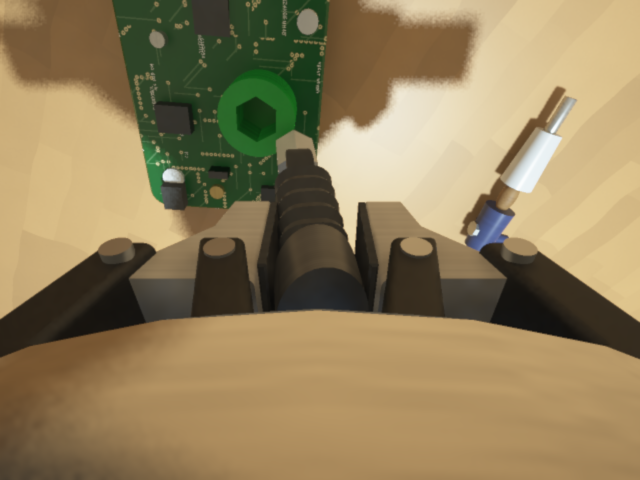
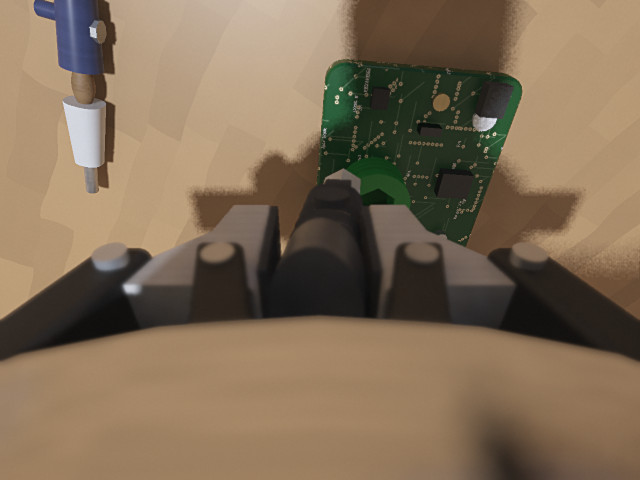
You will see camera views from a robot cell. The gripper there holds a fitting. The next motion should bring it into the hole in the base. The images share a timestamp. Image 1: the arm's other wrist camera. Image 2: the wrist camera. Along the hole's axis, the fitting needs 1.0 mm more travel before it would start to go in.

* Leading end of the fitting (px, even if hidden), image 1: (293, 146)
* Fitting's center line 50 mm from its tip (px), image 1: (313, 267)
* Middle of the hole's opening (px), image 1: (256, 120)

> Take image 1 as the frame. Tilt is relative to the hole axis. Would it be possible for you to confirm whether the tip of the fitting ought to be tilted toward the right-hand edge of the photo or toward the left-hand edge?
It ought to be tilted toward the right-hand edge.
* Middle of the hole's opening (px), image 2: (375, 206)

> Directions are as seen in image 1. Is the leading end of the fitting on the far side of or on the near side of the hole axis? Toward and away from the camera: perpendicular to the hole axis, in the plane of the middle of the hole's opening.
Far side

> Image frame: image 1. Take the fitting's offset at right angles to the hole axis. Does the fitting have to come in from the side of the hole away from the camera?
Yes
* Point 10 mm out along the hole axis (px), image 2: (378, 223)

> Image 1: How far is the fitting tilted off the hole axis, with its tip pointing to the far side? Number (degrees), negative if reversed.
-4

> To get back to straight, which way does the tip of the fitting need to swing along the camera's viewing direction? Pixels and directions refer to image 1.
Away from the camera
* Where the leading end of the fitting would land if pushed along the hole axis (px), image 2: (342, 184)
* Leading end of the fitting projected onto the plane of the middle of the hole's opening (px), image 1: (294, 145)
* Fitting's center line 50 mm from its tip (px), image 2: (324, 275)
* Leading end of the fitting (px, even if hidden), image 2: (343, 186)

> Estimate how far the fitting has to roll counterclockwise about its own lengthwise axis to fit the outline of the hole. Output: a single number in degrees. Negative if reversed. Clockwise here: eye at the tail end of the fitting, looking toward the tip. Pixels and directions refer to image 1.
-5

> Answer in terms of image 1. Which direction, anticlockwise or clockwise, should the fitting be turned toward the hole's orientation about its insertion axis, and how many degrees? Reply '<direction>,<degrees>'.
clockwise,5

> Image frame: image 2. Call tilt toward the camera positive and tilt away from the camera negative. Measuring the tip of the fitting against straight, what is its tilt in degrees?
-8°
